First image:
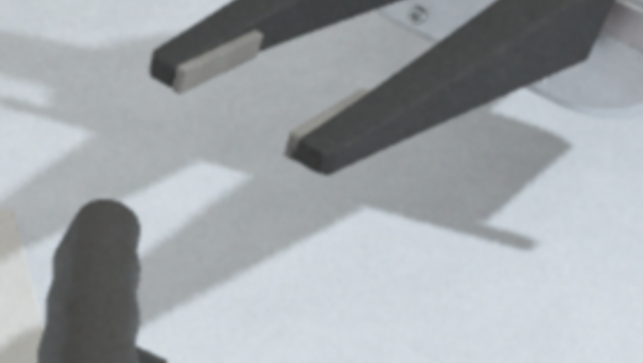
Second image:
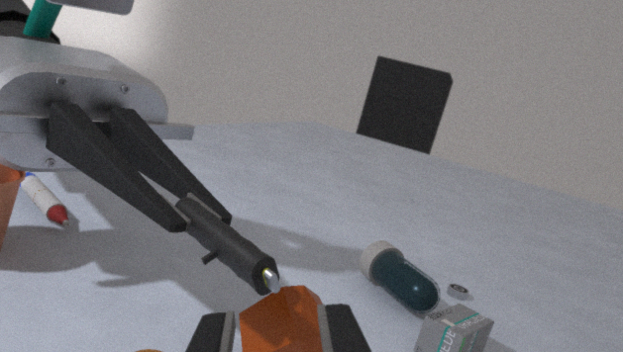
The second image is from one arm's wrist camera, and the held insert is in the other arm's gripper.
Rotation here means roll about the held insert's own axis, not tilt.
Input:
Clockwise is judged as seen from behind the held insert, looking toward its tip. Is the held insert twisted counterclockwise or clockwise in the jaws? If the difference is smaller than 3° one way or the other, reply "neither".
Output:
clockwise

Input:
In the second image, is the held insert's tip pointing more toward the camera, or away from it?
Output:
toward

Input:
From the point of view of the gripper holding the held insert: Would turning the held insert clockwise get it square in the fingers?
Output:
no
